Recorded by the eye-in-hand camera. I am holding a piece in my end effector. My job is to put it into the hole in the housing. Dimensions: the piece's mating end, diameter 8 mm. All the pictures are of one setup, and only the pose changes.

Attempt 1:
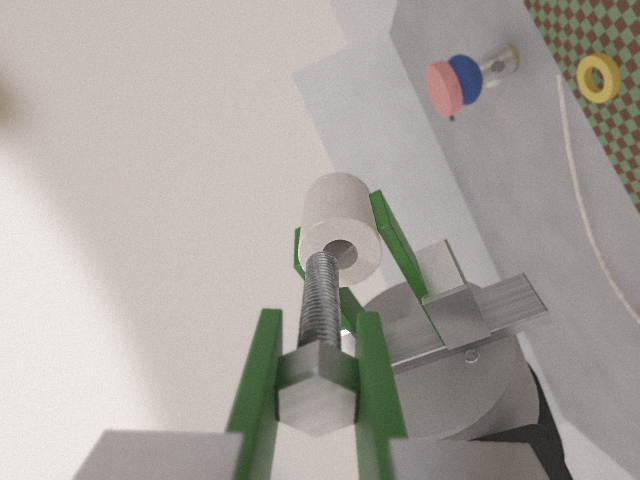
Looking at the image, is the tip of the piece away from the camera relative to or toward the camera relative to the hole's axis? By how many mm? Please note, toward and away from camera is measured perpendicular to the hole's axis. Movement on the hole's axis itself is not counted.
0.4 mm toward
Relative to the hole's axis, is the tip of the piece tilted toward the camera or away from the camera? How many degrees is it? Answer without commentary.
6 degrees away
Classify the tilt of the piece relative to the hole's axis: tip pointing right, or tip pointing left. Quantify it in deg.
0 degrees
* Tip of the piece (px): (322, 265)
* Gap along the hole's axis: 5.0 mm

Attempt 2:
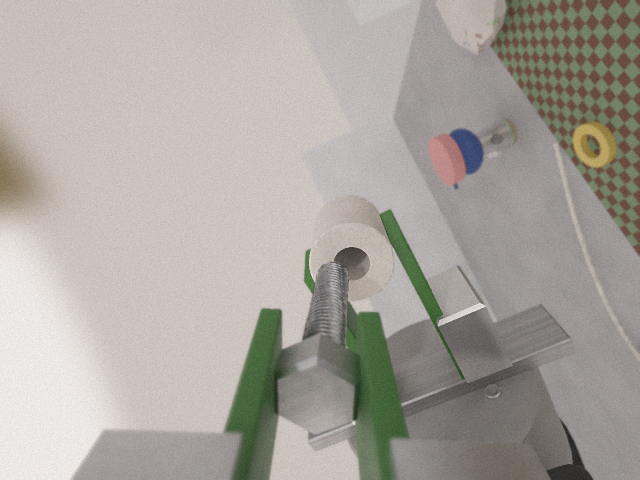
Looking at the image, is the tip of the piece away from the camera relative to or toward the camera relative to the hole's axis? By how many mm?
1.8 mm away
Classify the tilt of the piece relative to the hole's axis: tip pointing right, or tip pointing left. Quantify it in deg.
3 degrees right
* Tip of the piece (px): (332, 275)
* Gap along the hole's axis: 2.7 mm

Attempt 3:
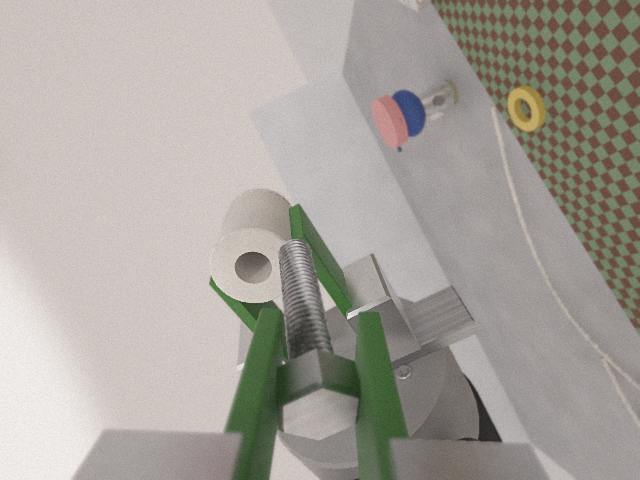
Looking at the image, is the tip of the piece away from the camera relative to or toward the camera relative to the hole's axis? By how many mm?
6.4 mm toward
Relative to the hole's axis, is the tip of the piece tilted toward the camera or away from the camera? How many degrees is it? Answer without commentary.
6 degrees toward
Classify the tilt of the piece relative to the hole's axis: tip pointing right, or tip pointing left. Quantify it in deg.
5 degrees left
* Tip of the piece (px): (294, 252)
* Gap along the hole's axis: 2.1 mm
